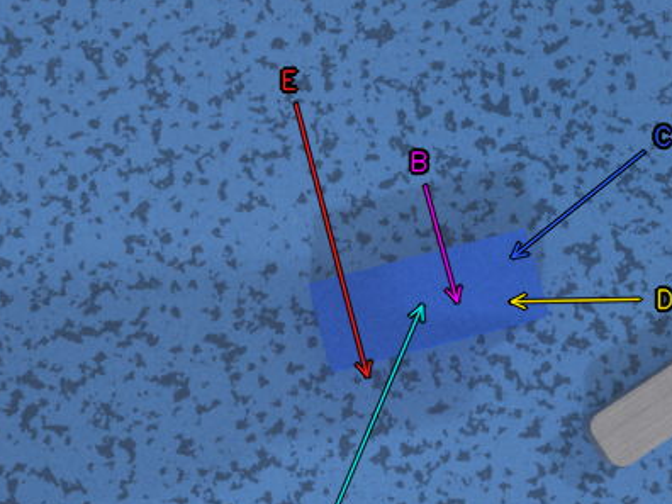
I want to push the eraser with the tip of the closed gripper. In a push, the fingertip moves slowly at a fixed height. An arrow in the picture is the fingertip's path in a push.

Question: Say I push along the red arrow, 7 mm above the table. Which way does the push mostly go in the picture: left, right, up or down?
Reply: down

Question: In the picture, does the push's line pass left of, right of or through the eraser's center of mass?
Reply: Left of it

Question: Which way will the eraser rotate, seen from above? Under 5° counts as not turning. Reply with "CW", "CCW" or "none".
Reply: CCW
